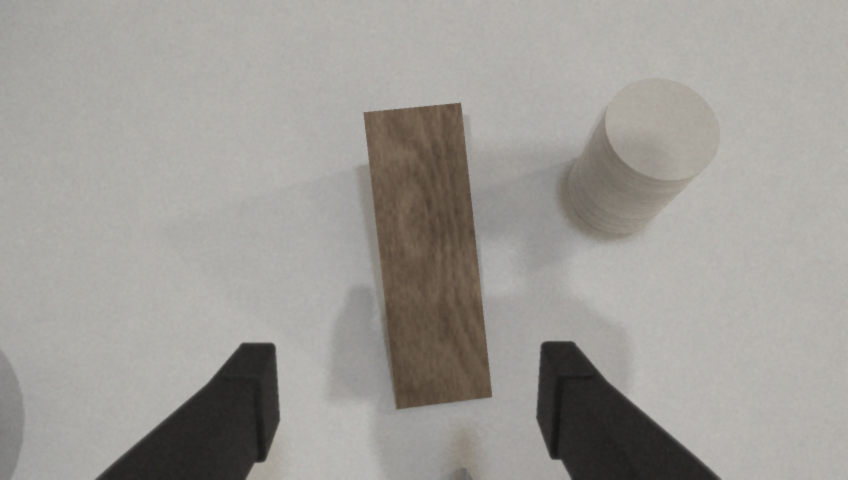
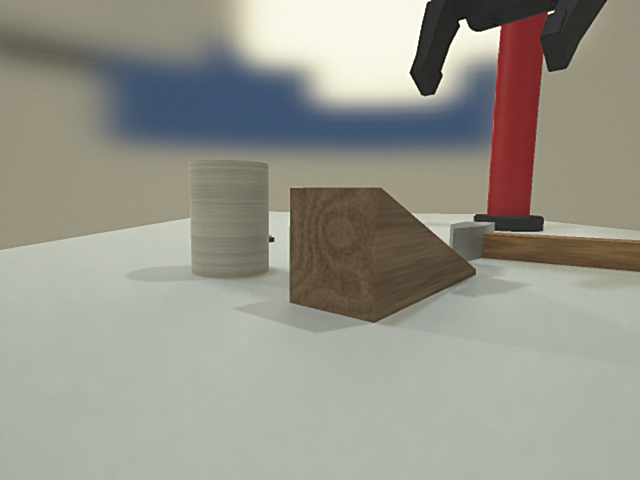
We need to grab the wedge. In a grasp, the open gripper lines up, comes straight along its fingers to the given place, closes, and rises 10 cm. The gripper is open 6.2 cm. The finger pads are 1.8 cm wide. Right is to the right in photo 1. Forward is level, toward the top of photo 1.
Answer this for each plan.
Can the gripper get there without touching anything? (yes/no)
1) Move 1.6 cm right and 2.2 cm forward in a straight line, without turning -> yes
